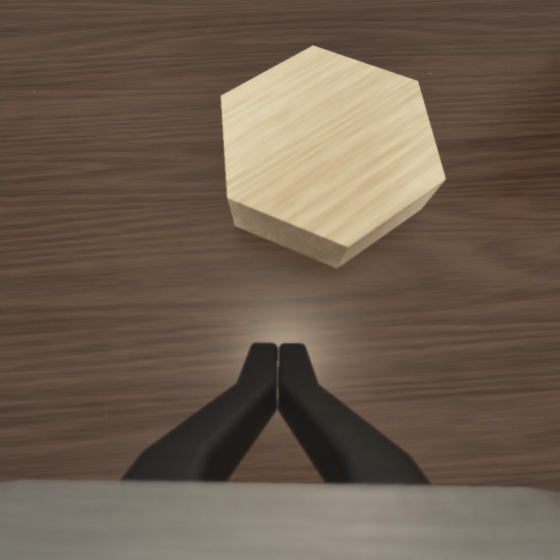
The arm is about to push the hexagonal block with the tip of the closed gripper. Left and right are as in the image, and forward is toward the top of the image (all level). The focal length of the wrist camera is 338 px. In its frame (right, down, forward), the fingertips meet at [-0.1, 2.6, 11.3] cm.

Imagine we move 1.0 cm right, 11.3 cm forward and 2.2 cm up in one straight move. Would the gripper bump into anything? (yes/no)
yes
